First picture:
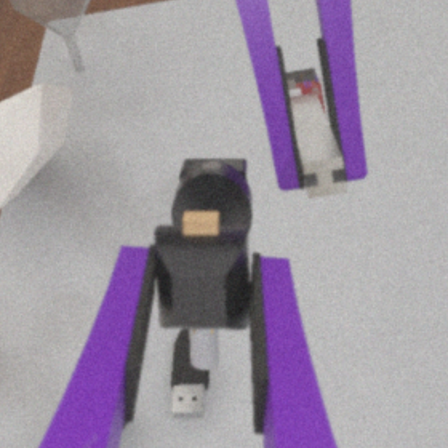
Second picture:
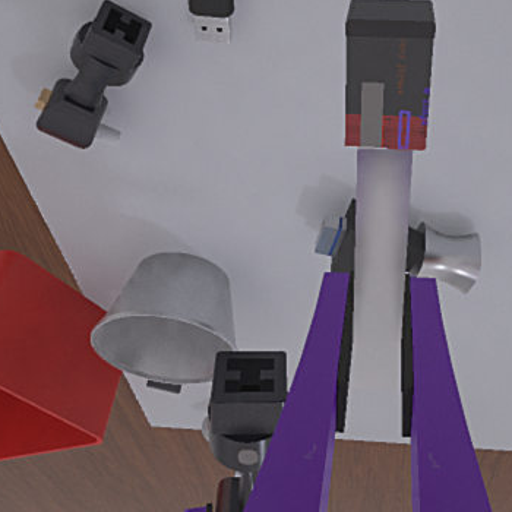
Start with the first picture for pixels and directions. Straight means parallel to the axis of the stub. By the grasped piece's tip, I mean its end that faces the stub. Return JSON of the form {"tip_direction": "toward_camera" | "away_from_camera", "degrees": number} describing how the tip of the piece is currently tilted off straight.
{"tip_direction": "away_from_camera", "degrees": 2}
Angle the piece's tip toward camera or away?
toward
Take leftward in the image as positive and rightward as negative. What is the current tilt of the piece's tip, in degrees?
-2°
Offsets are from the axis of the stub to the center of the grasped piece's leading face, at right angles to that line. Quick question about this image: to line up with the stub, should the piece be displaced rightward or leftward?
It should be displaced rightward.
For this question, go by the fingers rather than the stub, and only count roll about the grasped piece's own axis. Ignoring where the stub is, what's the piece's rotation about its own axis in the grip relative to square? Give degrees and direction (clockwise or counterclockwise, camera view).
5° counterclockwise
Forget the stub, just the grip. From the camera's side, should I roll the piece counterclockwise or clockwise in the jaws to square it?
clockwise
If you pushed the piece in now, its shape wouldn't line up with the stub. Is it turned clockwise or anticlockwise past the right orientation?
It's turned clockwise past it.
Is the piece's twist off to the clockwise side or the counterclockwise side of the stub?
clockwise
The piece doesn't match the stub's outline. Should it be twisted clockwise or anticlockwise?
anticlockwise
